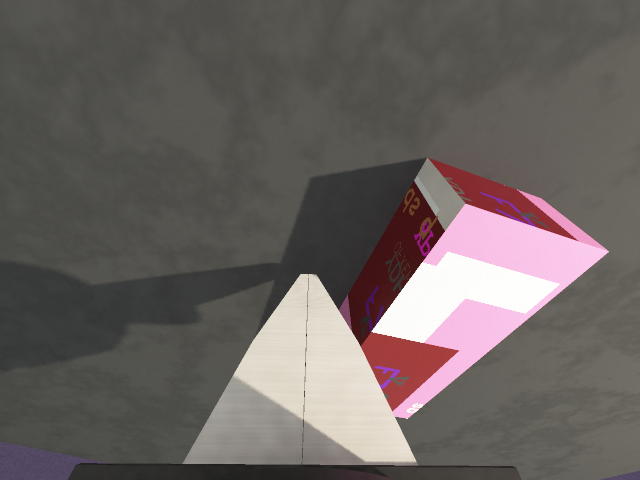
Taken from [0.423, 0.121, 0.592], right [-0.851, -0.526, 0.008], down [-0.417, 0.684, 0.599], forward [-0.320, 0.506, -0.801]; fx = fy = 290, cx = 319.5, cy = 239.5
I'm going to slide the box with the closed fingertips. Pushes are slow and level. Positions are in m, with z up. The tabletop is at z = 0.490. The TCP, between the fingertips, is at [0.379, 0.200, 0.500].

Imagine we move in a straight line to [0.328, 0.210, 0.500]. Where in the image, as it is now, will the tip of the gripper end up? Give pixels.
[384, 327]

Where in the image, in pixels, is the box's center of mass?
[415, 314]

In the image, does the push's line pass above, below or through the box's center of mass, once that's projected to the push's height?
Below it

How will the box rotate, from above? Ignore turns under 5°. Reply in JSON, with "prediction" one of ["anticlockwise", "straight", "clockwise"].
{"prediction": "anticlockwise"}
